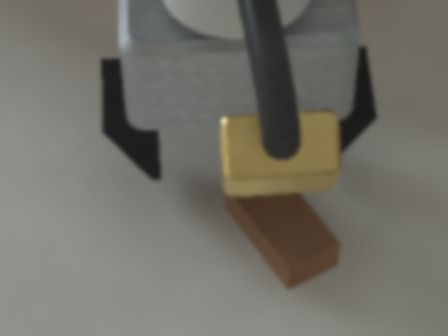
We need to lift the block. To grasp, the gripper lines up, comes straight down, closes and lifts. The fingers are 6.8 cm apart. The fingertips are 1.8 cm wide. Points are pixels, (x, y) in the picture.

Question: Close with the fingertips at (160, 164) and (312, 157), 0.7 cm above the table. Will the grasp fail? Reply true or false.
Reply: true
